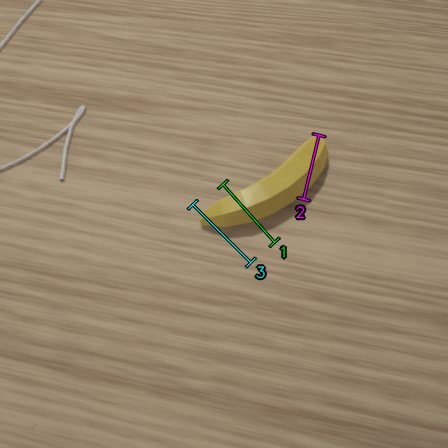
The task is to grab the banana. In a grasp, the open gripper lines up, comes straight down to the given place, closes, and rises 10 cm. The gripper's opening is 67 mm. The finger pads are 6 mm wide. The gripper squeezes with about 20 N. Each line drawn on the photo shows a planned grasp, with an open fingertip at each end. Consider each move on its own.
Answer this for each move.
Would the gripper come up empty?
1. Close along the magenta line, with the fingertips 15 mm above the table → Yes.
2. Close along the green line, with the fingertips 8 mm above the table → No.
